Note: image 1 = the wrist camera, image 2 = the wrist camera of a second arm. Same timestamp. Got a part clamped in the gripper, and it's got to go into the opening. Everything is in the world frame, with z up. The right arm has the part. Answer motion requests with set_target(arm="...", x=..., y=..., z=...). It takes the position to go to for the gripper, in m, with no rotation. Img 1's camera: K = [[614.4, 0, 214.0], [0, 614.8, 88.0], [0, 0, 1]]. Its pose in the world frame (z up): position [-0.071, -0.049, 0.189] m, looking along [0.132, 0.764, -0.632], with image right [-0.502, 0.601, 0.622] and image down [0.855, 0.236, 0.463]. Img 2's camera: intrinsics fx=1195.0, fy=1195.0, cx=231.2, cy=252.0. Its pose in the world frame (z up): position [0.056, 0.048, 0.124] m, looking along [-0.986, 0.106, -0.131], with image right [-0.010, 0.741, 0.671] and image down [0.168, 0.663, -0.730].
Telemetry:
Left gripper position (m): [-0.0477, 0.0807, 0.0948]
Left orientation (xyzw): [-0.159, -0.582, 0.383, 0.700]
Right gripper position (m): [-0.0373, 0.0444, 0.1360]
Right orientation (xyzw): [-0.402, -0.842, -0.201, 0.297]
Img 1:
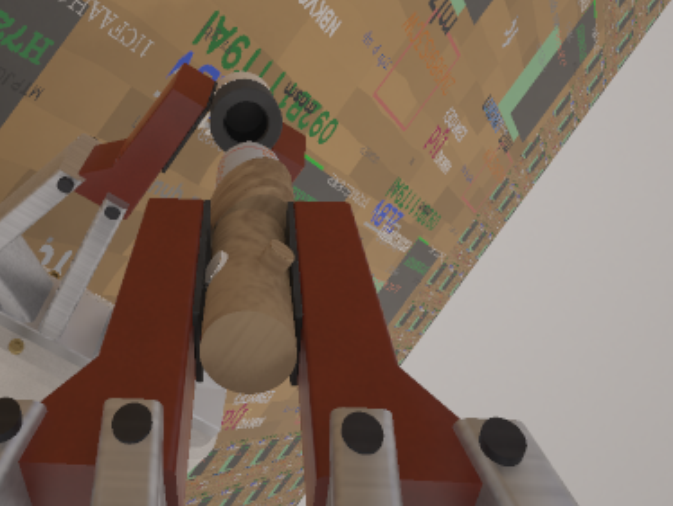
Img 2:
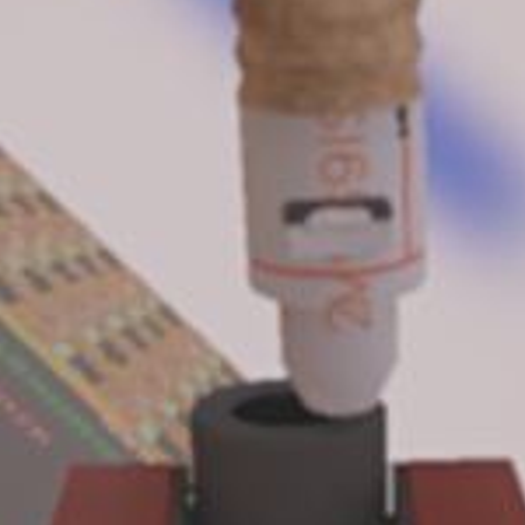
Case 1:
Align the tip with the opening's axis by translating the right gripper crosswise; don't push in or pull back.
set_target(arm="right", x=-0.0433, y=0.0411, z=0.1331)
